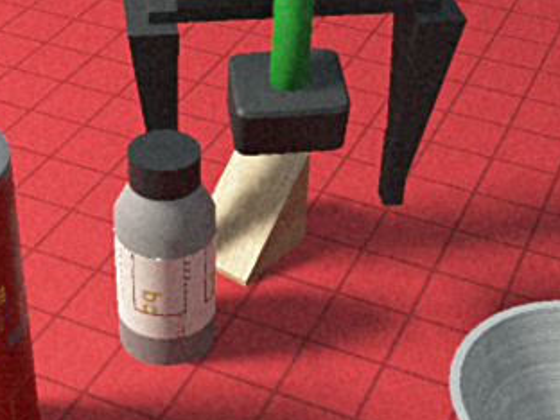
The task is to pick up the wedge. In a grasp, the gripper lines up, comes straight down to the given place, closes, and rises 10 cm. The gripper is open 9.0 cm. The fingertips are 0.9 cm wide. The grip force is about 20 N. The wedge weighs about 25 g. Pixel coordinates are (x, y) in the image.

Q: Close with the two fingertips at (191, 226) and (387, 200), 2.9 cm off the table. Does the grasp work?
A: No
